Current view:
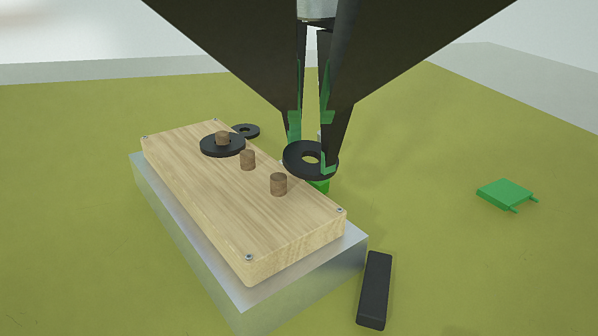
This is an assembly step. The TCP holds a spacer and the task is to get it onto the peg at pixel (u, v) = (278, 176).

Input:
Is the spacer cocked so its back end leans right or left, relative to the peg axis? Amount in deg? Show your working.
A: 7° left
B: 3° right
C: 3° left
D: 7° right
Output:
Leading end at (309, 162)
10 mm back along its center line: (311, 153)
If it were straight, that would be at (310, 152)
The difference has a component of 1.5 px right
At about 1.16 px/mm, that's 1.5 / 1.16 = 1.3 mm
Its back end leans asin(1.3 / 10) = 7° that way, so its leading end points left
So: D
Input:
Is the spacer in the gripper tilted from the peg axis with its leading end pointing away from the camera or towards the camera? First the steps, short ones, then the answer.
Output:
Leading end at (309, 162)
10 mm back along its center line: (311, 153)
If it were straight, that would be at (310, 152)
The difference has a component of 0.8 px towards the camera
At about 0.57 px/mm, that's 0.8 / 0.57 = 1.4 mm
Its back end leans asin(1.4 / 10) = 8° that way, so its leading end points away from the camera
So: away
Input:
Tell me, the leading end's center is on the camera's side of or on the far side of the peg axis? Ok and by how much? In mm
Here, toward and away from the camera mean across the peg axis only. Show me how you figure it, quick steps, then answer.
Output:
Leading end at (309, 162), peg at (278, 176)
Gap along the axis ≈ 9.5 mm
Pushed straight on, it lands at (309, 171)
Its miss has a component of 5.5 px away from the camera
Scale that way ≈ 0.61 px/mm
Offset = 5.5 / 0.61 = 9.0 mm
So: far side, 9.0 mm
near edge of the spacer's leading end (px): (310, 181)
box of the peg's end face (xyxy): [269, 172, 286, 181]
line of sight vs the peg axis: 57°
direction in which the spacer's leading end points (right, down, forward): [-0.15, 0.76, 0.64]
